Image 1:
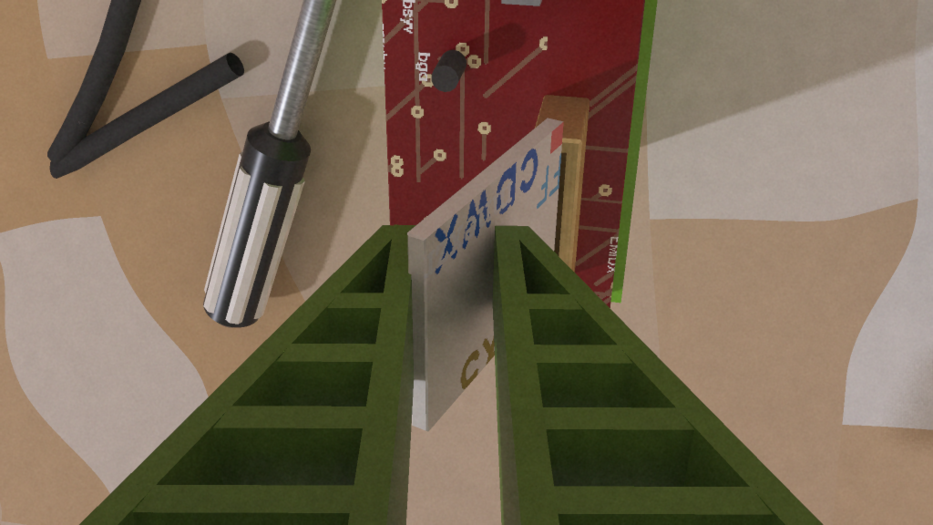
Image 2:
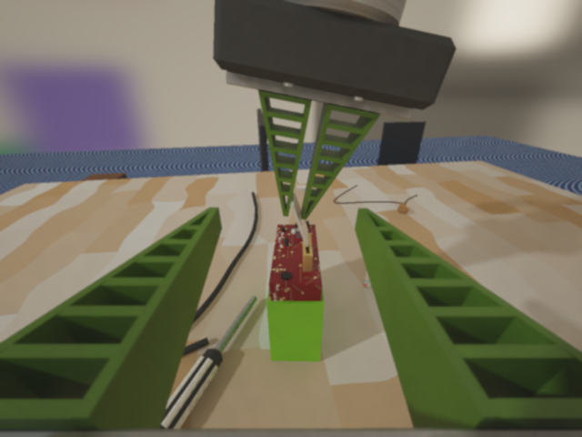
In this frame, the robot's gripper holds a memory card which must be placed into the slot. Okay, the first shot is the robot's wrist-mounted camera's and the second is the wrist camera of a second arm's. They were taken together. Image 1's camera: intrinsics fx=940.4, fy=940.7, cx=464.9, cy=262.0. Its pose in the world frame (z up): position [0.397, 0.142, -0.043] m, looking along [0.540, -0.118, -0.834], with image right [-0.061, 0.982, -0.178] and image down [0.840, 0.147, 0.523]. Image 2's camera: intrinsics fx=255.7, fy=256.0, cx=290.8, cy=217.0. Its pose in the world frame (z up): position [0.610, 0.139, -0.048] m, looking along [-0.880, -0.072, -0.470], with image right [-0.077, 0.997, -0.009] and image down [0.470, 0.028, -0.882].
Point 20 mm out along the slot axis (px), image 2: x=308, y=217
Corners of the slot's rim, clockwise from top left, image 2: x=305, y=233, x=308, y=233, x=309, y=253, x=305, y=253
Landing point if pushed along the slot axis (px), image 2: x=306, y=239
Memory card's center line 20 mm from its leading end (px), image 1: x=474, y=282
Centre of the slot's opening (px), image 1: x=549, y=237
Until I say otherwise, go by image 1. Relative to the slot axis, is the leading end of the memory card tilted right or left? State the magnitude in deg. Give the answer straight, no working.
Right, 18.6°
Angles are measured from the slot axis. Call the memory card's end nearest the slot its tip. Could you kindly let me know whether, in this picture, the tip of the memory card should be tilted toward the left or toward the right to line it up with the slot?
The tip should be tilted toward the left.
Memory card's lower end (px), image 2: x=307, y=237
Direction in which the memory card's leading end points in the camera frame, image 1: [0.48, -0.46, 0.75]
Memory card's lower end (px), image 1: x=550, y=207
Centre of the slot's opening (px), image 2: x=307, y=243
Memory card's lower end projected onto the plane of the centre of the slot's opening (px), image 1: x=551, y=202
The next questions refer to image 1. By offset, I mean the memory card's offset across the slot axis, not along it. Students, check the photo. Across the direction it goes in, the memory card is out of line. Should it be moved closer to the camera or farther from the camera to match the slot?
Farther
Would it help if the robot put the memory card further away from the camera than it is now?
Yes
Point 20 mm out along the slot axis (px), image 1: x=531, y=326
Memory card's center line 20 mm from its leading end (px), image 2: x=298, y=213
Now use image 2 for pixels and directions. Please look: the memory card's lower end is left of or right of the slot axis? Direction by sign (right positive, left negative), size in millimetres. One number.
-0.4
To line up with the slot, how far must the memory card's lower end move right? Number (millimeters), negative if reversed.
0.4
